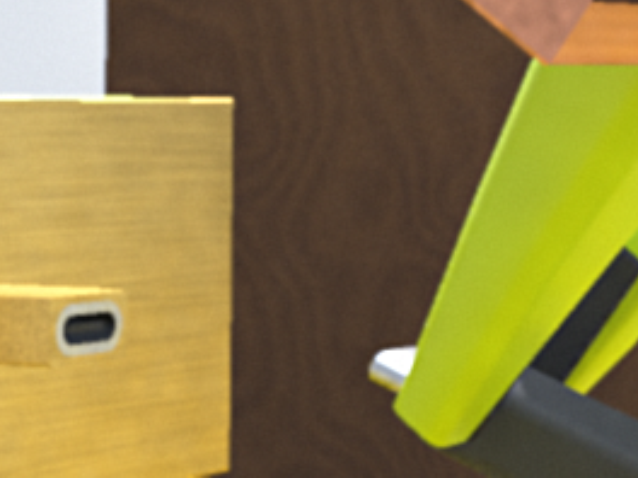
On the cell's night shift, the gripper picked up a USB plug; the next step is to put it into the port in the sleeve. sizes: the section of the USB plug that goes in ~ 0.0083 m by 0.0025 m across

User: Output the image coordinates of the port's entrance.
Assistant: (89, 328)

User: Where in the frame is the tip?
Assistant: (392, 361)

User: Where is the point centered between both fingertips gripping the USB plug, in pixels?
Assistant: (480, 414)

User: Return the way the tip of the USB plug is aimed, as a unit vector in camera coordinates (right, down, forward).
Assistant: [-0.82, -0.33, 0.46]

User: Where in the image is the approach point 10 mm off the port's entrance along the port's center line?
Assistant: (176, 332)

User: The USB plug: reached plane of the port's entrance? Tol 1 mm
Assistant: no

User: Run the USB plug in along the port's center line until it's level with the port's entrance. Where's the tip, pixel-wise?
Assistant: (86, 345)

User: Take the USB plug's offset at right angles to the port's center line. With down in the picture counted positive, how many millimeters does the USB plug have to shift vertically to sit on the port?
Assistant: -2 mm

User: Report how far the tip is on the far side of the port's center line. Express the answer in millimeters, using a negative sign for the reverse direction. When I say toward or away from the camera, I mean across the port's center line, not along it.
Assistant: 0

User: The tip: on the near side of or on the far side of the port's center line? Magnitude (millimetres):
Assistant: 0 mm

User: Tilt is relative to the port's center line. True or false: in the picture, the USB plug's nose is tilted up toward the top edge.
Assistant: True

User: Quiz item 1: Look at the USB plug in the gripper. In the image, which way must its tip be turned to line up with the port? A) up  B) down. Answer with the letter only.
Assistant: B

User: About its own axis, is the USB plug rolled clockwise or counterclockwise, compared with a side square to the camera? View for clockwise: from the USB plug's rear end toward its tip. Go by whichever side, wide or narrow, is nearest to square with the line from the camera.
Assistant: counterclockwise
